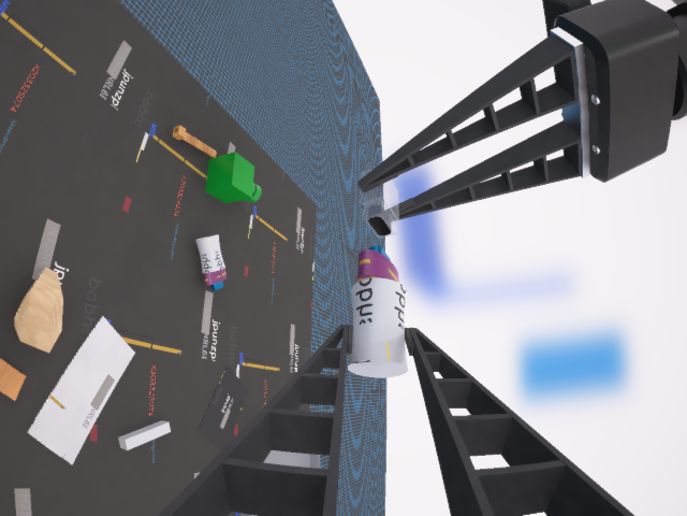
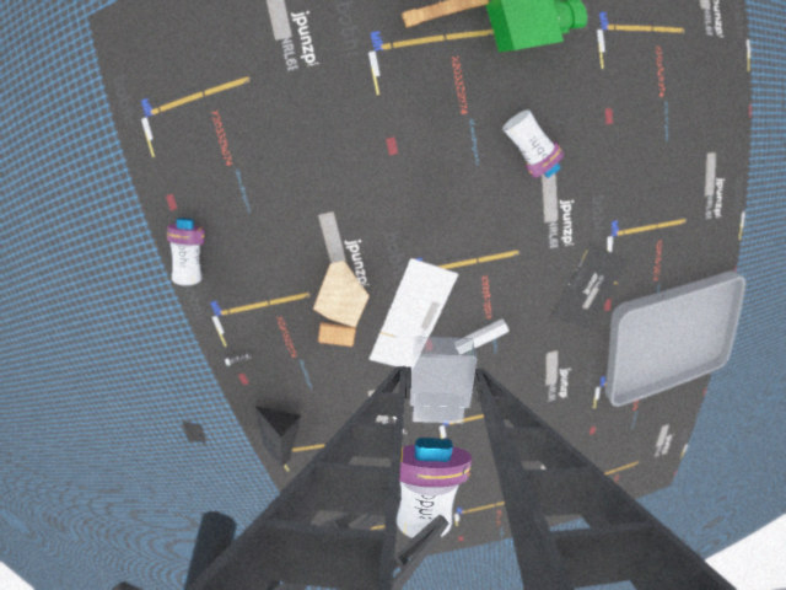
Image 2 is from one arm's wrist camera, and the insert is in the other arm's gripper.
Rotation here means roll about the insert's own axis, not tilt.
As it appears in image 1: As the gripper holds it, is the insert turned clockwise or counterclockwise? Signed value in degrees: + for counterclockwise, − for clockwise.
28
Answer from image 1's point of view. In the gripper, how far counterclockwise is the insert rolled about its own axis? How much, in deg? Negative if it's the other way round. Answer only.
28
